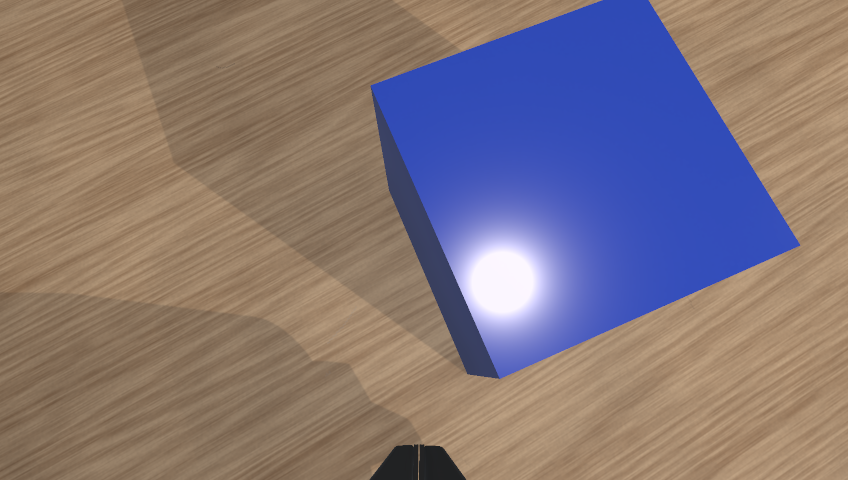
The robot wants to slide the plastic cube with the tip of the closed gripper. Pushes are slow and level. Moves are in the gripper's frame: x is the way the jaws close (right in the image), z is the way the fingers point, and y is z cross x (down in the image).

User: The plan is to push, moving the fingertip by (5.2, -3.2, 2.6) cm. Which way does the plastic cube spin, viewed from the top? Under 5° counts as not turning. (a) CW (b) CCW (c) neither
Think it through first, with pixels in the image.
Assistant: The push goes from (419, 451) to (611, 292).
In the image, it goes mostly right.
The center of mass is at (540, 210). Projected to the push's height, it's at (520, 236).
The push's line passes below the center of mass.
Pushing right, below the center of mass, turns it counterclockwise.
Answer: b
